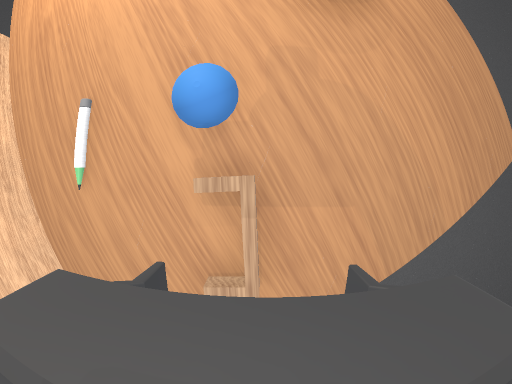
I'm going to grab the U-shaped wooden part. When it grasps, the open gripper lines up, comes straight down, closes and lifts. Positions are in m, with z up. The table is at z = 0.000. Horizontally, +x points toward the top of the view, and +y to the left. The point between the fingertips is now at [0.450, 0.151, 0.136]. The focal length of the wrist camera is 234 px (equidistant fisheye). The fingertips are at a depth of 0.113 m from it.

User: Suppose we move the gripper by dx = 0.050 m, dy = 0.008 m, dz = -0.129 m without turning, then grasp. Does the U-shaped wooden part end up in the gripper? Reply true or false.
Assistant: false

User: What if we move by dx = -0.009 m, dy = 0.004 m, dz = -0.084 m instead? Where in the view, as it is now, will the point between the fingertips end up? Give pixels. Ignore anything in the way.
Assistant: [252, 250]

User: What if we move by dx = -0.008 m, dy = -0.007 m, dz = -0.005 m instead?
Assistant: [270, 294]
